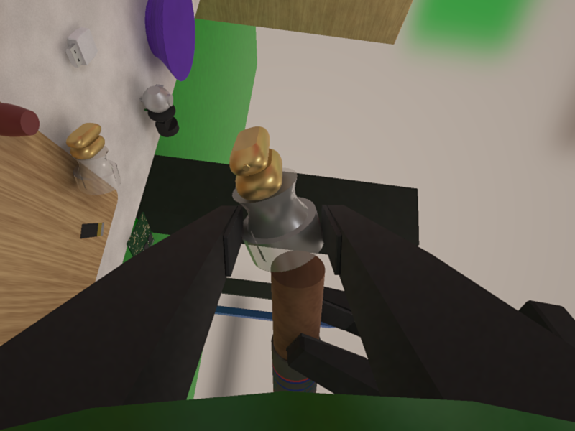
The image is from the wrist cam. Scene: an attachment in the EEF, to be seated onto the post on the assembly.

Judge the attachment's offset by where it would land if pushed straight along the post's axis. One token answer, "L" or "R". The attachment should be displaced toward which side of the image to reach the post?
R

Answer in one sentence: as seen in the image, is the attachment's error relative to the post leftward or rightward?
Its error is leftward.

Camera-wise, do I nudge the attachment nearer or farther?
nearer

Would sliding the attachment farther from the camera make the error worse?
Yes

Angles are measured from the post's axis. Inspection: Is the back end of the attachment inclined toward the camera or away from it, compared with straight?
The back end is inclined 2° away from the camera.

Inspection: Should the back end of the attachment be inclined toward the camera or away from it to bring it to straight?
The back end should be inclined 2° toward the camera.

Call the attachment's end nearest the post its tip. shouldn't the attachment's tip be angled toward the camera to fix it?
no

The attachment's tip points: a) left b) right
b

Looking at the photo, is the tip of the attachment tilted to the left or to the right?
To the right.

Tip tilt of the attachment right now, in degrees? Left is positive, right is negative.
-17°
